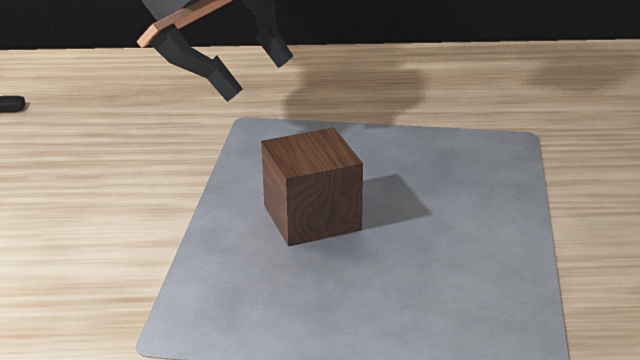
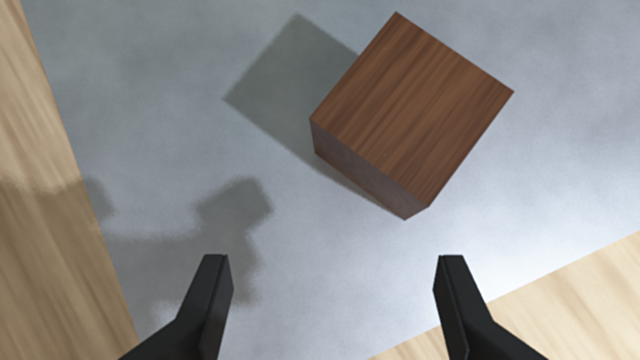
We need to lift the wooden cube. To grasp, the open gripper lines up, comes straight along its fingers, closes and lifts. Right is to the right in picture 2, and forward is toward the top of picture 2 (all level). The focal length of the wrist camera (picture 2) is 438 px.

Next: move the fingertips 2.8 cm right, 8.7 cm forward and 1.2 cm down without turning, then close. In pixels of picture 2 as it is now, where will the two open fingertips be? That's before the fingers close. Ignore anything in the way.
(324, 24) and (493, 22)

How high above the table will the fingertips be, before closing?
7.4 cm

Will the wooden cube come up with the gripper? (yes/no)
no

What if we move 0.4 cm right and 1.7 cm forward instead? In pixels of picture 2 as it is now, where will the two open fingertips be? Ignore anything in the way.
(246, 215) and (446, 215)

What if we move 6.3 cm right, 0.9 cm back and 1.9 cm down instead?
(431, 299) and (615, 299)

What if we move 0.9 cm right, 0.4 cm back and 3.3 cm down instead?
(274, 280) and (439, 280)

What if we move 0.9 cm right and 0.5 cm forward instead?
(262, 254) and (465, 255)

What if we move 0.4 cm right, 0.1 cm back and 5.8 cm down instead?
(271, 270) and (413, 270)

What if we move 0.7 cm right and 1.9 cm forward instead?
(257, 208) and (456, 207)

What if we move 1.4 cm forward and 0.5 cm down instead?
(236, 226) and (429, 226)
